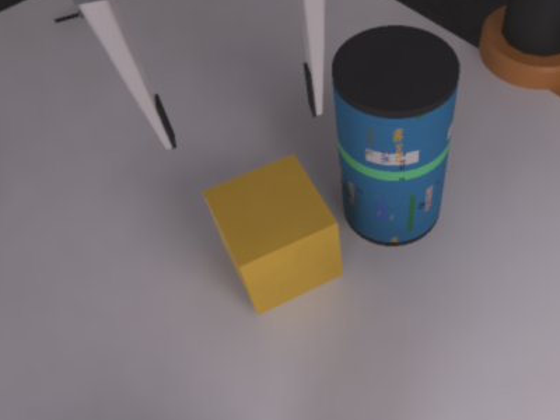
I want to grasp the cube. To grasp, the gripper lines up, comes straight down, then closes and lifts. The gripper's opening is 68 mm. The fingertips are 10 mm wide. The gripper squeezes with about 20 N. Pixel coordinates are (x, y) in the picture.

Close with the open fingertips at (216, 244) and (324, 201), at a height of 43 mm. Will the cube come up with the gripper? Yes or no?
Yes
